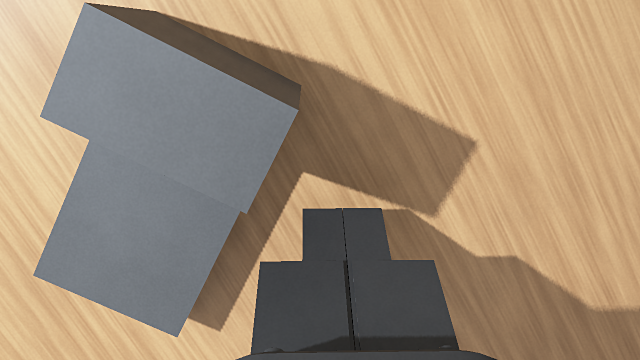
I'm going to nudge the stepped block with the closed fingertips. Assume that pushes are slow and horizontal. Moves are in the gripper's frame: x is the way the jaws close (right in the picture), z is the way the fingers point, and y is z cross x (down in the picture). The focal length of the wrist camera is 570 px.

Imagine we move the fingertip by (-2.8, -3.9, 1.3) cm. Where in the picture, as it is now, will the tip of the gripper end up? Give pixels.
(247, 91)

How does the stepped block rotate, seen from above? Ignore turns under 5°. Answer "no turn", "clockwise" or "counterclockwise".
counterclockwise
